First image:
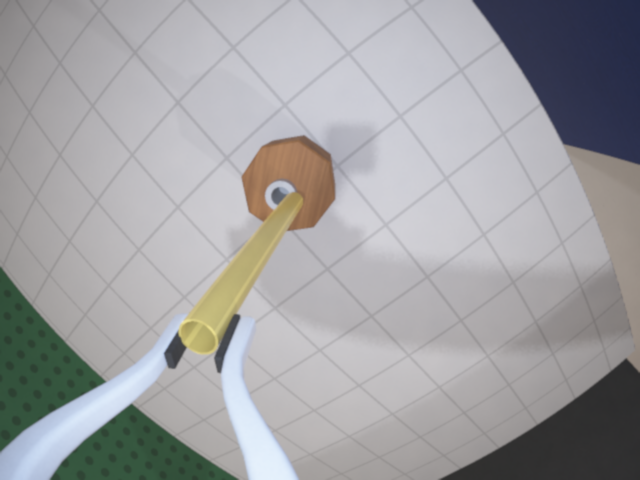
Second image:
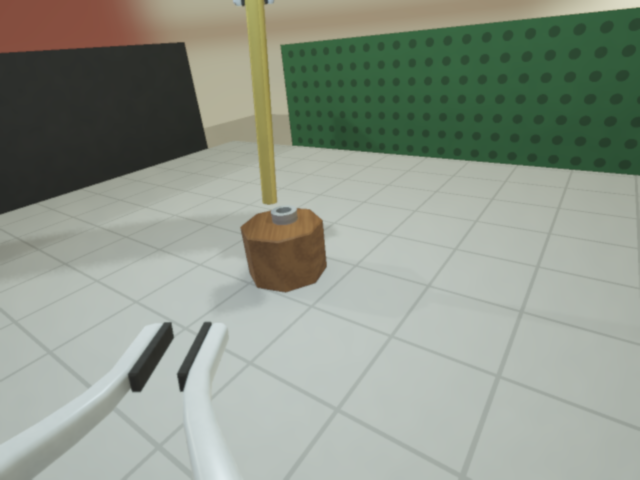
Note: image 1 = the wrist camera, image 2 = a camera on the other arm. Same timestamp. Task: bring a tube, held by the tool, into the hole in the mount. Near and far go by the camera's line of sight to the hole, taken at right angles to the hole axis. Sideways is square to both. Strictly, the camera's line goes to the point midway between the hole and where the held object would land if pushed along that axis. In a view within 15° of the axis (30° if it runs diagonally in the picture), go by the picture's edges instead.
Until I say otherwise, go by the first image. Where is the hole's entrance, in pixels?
(280, 196)
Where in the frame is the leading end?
(293, 201)
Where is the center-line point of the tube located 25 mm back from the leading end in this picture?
(285, 213)
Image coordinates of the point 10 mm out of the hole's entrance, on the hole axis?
(278, 200)
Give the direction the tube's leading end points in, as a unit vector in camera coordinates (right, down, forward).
[0.08, -0.35, 0.94]
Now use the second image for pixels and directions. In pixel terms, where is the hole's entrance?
(283, 210)
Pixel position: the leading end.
(269, 202)
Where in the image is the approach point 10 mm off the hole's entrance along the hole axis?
(281, 197)
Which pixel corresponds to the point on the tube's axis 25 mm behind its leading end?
(267, 167)
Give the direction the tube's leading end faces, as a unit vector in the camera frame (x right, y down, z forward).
[0.01, 0.89, 0.45]
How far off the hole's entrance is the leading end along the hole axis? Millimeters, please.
7.6 mm
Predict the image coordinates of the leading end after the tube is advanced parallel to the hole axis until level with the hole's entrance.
(271, 211)
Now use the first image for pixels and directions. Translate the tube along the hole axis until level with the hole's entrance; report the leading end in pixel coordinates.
(295, 198)
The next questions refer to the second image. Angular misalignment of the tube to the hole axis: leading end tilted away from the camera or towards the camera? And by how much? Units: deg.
0.1° towards
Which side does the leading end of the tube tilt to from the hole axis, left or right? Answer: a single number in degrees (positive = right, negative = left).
-4.3
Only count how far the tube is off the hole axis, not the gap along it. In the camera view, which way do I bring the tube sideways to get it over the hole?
To the right
